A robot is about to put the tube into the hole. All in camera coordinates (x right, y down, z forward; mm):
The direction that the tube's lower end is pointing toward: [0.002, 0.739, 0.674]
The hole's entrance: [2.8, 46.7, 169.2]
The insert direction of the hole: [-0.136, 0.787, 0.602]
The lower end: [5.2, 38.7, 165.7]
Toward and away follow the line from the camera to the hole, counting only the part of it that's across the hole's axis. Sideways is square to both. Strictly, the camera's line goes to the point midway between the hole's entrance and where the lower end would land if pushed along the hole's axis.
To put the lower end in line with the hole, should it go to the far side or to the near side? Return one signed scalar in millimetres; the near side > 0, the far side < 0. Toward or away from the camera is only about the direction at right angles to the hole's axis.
2
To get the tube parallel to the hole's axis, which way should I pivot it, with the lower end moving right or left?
left
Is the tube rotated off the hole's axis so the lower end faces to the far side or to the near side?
far side
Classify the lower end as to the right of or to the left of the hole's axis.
right
